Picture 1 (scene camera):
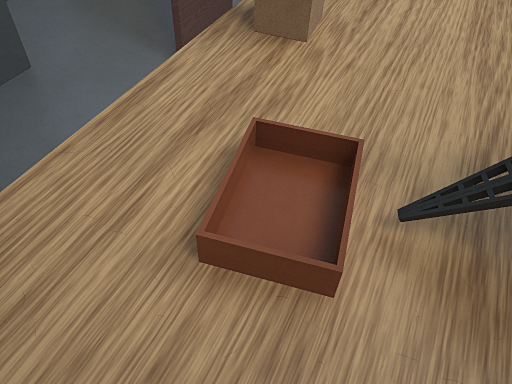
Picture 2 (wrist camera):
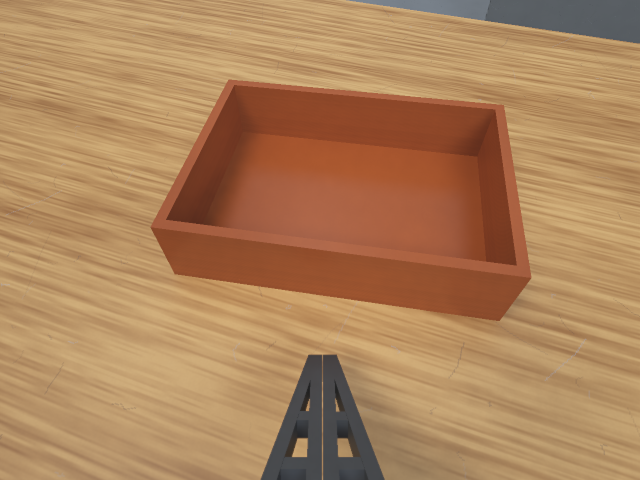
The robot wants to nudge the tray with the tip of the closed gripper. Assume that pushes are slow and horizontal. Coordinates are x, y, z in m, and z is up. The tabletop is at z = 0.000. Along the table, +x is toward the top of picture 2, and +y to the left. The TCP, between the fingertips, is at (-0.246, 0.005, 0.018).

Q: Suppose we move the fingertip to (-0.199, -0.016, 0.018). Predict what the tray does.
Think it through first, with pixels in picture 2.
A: The push goes from (322, 360) to (379, 235).
In picture 2, it goes mostly up.
The center of mass is at (346, 193). Projected to the push's height, it's at (347, 179).
The push's line passes right of the center of mass.
Pushing up, right of the center of mass, turns it counterclockwise.
Answer: It slides, and turns counterclockwise by about 10° (seen from above).

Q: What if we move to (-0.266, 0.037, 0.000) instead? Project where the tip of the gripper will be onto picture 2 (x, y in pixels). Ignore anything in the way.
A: (218, 443)

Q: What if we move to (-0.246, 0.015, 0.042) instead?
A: (284, 326)

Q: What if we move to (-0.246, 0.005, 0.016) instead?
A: (322, 363)

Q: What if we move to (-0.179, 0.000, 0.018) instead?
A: (333, 196)

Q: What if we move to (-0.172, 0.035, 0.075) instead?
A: (221, 50)

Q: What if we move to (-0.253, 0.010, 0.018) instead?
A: (306, 381)
